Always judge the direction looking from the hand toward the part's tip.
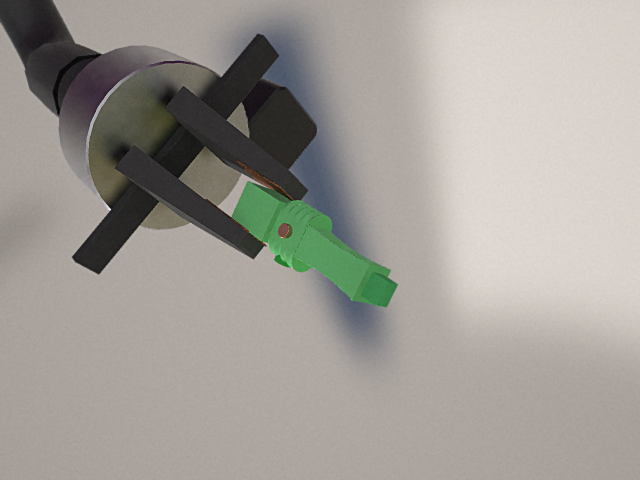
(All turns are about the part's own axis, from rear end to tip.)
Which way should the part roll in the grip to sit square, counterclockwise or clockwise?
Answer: counterclockwise
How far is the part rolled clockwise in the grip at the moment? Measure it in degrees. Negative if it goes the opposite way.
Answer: 18
